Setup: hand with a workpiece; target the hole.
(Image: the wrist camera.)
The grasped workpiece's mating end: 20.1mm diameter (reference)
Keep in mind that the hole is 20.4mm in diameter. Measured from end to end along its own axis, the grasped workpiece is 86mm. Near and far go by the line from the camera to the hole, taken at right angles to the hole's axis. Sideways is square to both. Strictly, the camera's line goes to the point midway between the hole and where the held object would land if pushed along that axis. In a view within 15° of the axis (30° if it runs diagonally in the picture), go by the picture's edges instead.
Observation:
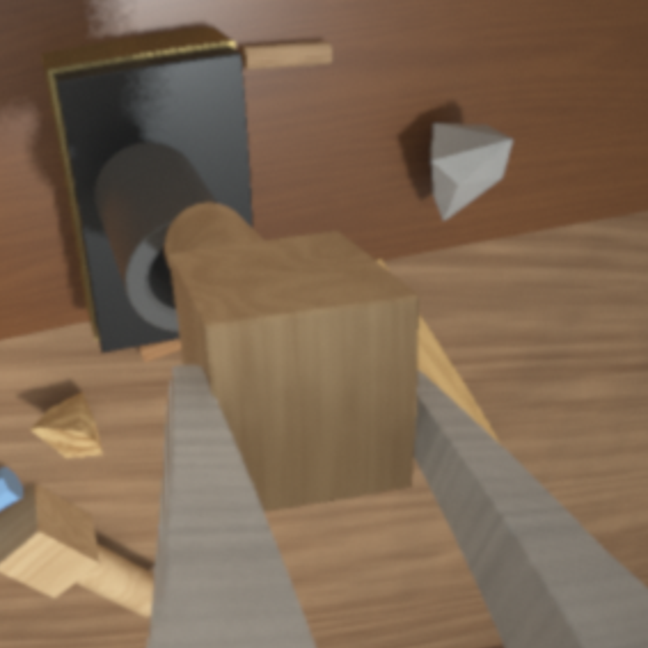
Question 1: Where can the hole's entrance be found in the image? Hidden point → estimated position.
(189, 277)
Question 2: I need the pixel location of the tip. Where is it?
(208, 246)
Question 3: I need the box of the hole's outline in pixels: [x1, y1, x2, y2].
[149, 240, 229, 312]
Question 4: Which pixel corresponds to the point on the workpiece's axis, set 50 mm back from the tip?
(259, 320)
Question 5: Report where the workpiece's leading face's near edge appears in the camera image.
(188, 208)
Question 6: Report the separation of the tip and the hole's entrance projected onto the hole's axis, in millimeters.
9 mm
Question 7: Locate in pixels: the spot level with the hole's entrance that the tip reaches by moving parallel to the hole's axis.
(198, 228)
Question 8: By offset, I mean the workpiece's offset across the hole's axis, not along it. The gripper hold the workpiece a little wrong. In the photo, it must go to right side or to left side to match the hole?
Left side
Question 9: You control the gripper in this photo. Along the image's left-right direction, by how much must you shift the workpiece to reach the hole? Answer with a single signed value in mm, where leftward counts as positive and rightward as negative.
+7 mm
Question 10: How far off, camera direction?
11 mm too close to the camera.
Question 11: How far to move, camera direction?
11 mm away from the camera.
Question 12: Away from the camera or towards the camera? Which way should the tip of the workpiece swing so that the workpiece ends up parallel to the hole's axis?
Towards
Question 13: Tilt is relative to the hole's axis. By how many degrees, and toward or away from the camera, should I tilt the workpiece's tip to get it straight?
14 degrees, toward the camera.
